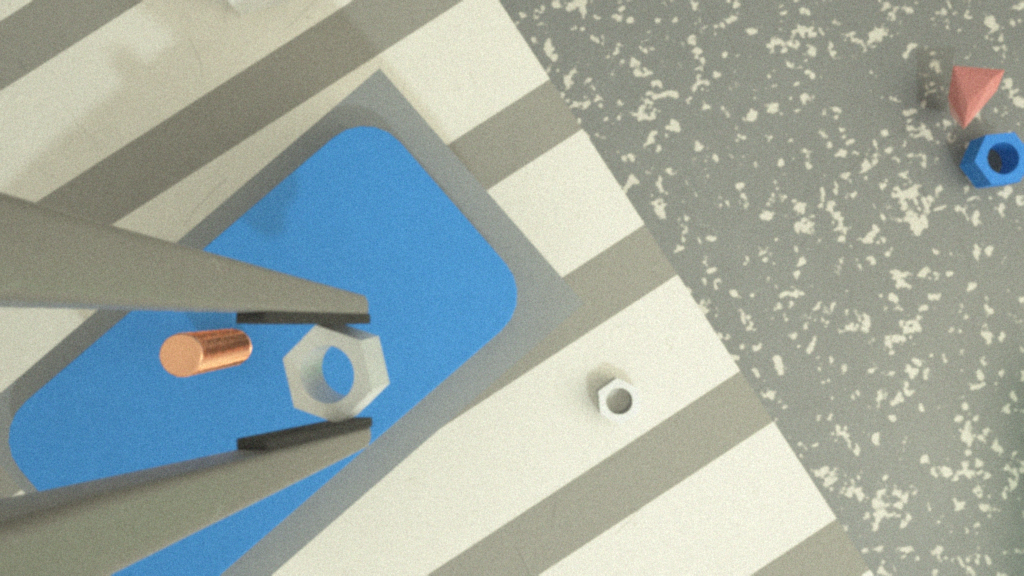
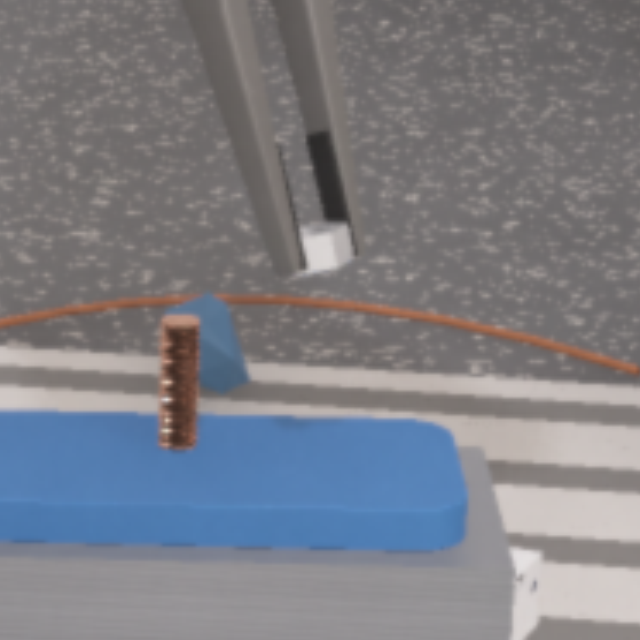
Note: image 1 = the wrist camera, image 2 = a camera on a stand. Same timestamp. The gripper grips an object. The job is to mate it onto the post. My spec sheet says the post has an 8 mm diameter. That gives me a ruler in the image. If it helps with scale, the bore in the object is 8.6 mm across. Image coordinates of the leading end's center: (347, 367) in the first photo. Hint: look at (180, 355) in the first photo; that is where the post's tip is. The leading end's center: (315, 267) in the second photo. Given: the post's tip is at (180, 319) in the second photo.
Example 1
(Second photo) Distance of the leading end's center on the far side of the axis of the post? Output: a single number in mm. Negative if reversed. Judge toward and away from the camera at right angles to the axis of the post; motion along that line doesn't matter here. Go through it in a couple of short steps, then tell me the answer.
The second photo: leading end at (315, 267), post at (180, 319)
The first photo: leading end at (347, 367), post at (180, 355)
Let g be the gap along the axis, d the offset away from the second photo's camera, and s the offset to the right in the second photo
s ≈ 25.3 mm
In the second photo it looks 10.2 mm out along the axis: 0.96 g + 0.28 d - 0.01 s = 10.2
In the first photo it looks 5.8 mm across the axis (down is positive): -0.86 d - 0.51 s = 5.8
Solving: g = 17.2 mm, d = -21.7 mm
Final answer: -21.7
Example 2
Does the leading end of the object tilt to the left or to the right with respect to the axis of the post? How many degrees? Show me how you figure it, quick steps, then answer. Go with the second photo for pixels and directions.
Leading end at (315, 267)
10 mm back along its center line: (305, 214)
If it were straight, that would be at (317, 215)
The difference has a component of 11.6 px to the left
At about 5.4 px/mm, that's 11.6 / 5.4 = 2.1 mm
Its rear end leans asin(2.1 / 10) = 12° that way, so its leading end points to the right
Final answer: right, 12°
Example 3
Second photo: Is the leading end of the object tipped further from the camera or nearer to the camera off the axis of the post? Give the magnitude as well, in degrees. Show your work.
If it were straight, the object would be seen about 74° from end-on
It's seen about 80° from end-on
Its rear end leans 80 - 74 = 6° further from the camera, so its leading end points nearer to the camera
Final answer: nearer, 6°
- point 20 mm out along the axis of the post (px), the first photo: (122, 363)
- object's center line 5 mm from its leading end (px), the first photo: (332, 372)
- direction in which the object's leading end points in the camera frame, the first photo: [0.22, -0.04, 0.97]
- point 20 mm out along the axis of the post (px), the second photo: (183, 219)
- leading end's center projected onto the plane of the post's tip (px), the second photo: (311, 356)
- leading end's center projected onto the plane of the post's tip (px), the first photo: (368, 359)
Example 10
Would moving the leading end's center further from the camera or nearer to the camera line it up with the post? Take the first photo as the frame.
further
